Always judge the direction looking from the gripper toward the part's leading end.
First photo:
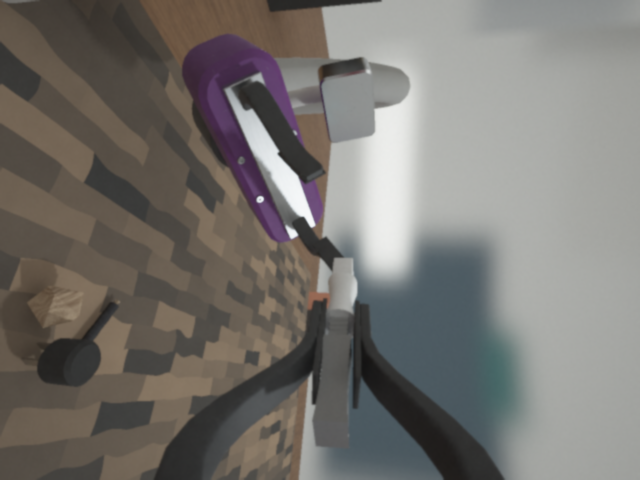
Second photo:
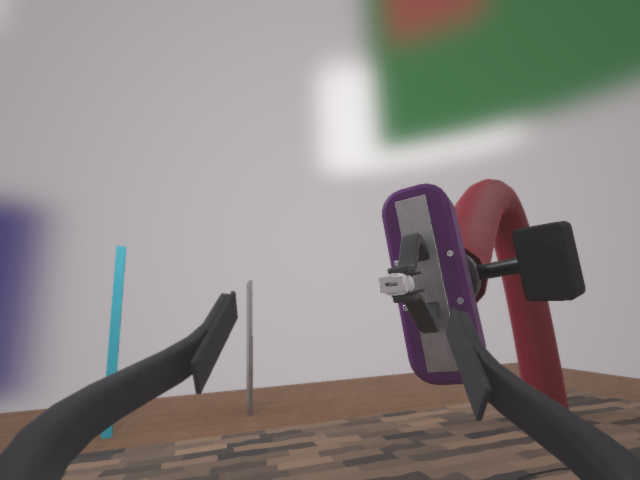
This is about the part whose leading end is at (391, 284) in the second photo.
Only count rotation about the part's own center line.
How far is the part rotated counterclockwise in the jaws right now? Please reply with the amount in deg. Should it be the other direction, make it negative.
+5

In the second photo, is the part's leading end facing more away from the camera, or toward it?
Toward

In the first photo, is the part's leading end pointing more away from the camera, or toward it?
Away
